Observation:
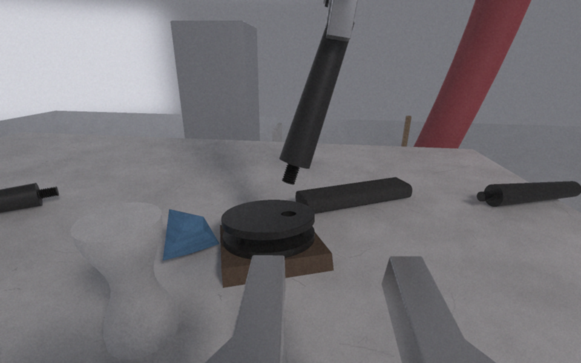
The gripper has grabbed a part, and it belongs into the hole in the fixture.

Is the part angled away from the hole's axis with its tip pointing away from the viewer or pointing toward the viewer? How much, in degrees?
1.9 degrees toward
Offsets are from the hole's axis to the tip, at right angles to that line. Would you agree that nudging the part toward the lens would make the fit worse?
Yes
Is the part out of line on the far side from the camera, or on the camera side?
On the camera side, 5.2 mm.
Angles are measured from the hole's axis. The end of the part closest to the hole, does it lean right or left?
It leans left.
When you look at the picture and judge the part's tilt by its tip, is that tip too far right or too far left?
The tip is too far left.
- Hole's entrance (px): x=288, y=213
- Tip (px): x=288, y=182
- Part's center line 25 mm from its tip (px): x=299, y=148
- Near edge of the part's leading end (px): x=288, y=183
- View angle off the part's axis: 78.3 degrees
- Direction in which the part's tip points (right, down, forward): [-0.31, 0.93, 0.20]
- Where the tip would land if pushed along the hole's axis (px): x=288, y=216
